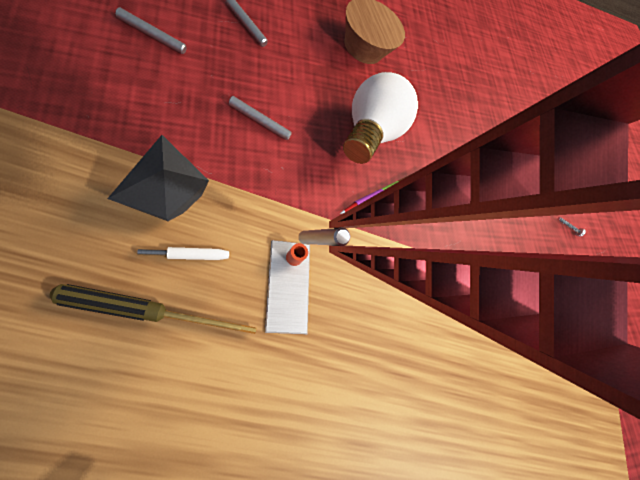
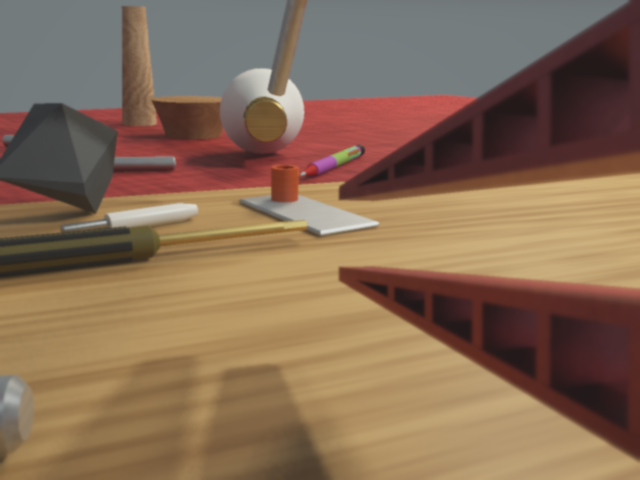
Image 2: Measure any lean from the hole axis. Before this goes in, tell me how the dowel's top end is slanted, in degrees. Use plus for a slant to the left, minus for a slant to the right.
-12°
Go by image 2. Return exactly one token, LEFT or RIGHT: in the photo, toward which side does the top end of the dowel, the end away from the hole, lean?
RIGHT
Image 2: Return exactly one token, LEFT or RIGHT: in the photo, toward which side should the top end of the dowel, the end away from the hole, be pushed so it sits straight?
LEFT
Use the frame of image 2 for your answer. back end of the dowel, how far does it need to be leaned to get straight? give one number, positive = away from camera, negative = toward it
+14°
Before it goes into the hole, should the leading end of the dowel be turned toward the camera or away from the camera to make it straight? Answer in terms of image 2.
toward
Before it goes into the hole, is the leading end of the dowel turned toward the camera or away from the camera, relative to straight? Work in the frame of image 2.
away
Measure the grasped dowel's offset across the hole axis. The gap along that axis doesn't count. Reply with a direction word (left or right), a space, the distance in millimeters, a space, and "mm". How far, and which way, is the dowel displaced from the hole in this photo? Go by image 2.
left 4.5 mm
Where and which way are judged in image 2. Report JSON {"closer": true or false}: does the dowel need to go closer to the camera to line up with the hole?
{"closer": false}
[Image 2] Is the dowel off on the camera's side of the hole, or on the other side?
the camera's side
